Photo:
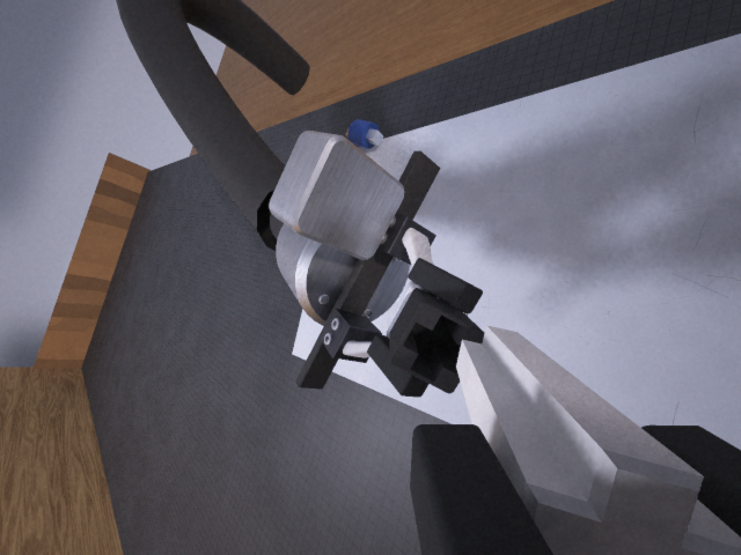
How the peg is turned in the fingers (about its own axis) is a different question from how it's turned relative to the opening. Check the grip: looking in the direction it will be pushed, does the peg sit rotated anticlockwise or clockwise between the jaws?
It sits rotated clockwise between the jaws.
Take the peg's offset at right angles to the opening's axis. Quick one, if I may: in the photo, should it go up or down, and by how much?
Up, 1.4 mm
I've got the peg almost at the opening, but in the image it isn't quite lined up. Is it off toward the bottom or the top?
bottom
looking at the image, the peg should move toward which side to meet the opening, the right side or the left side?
the left side
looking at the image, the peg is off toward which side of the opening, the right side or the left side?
the right side
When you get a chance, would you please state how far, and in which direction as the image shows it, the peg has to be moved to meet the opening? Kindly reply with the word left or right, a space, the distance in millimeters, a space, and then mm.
left 15.3 mm
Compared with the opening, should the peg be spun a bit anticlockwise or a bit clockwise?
clockwise
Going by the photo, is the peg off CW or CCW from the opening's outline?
It's off 17° CCW.
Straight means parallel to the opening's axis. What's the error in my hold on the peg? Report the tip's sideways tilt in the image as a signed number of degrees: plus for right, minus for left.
8°
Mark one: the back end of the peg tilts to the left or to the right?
left
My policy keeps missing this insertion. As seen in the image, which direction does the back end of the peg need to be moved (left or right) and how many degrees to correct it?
Right, 8 degrees
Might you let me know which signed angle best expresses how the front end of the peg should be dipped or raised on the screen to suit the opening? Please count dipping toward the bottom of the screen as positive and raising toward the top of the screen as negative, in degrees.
-4°
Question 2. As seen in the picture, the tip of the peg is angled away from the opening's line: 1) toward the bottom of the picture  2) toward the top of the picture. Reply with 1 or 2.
1
